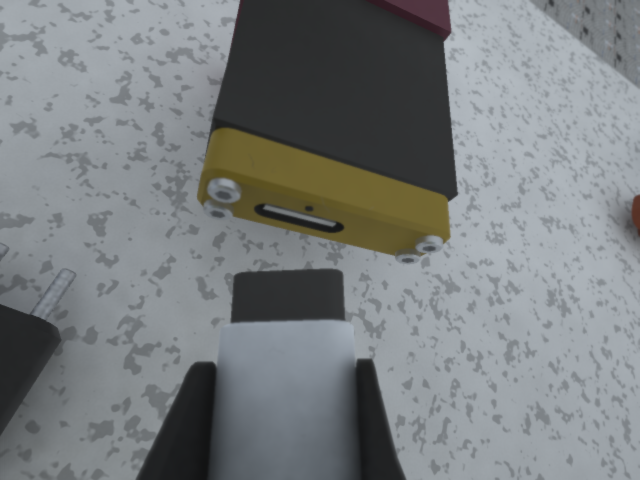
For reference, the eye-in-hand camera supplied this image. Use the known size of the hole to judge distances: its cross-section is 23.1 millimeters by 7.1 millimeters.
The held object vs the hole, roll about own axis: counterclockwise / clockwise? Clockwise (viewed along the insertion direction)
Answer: Counterclockwise
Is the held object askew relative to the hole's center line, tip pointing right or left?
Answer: Left
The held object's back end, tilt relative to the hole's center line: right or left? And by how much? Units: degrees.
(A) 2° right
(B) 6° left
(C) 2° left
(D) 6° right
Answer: D
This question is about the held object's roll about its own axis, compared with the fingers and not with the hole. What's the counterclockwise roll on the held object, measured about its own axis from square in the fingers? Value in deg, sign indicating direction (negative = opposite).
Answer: 4
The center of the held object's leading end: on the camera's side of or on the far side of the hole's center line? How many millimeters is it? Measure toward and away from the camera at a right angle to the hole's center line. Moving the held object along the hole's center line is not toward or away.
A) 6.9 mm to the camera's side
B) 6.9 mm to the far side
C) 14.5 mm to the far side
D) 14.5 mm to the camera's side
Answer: A
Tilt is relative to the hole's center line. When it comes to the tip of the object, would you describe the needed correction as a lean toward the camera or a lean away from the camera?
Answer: Away
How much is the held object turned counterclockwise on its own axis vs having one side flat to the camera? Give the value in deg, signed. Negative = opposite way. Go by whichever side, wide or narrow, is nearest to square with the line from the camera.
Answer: 9
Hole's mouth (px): (300, 219)
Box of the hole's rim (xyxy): [253, 203, 344, 233]
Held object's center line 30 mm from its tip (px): (286, 438)
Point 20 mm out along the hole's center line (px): (290, 298)
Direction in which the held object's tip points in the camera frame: [-0.02, -0.92, 0.38]
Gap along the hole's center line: 16.8 mm
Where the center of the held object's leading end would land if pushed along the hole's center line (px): (296, 204)
